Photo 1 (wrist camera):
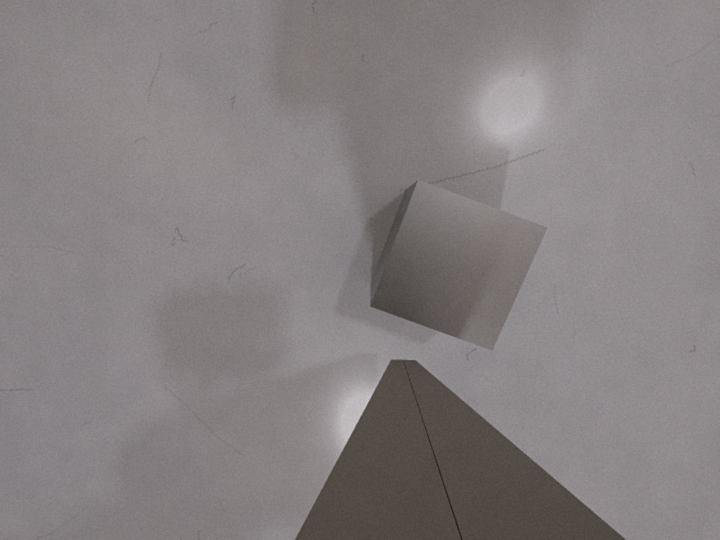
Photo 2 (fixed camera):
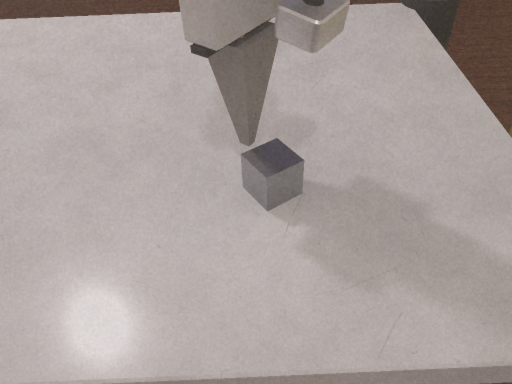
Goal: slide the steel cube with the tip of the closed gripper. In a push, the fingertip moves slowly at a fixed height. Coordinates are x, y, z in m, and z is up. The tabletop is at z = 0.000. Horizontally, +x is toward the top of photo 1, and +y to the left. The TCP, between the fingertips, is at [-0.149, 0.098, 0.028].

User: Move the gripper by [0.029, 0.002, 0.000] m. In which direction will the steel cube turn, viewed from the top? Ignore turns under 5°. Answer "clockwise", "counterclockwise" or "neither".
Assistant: clockwise

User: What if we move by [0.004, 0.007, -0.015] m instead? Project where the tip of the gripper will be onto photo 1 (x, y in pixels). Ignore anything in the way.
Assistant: [379, 344]

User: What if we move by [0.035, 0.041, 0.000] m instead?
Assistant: [276, 266]

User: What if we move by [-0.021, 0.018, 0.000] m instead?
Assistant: [347, 431]
